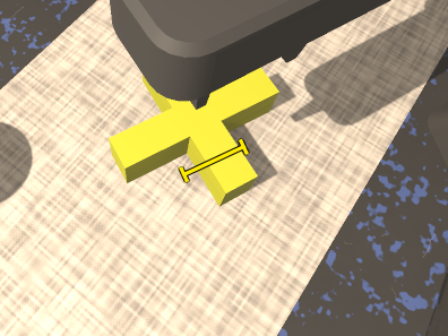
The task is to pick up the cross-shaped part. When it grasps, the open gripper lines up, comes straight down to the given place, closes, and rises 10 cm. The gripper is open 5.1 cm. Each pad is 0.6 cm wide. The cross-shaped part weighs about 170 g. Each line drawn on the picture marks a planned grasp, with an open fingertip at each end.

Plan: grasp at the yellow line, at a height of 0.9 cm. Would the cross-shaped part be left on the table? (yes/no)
no
